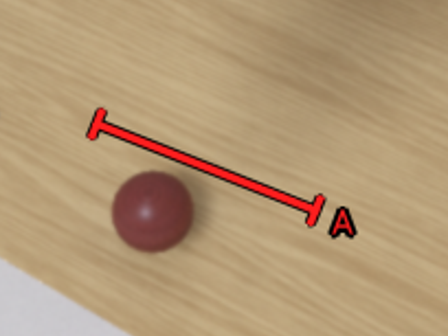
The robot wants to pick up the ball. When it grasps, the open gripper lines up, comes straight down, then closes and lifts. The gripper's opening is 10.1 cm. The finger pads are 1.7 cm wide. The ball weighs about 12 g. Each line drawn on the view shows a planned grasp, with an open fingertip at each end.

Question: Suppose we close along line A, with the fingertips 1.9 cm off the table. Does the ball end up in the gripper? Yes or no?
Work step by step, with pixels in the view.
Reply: Open fingertips: (96, 123) and (315, 210)
Way in: clear.
Between the pads: nothing. They close 0.1 cm to the side of it.
Answer: No
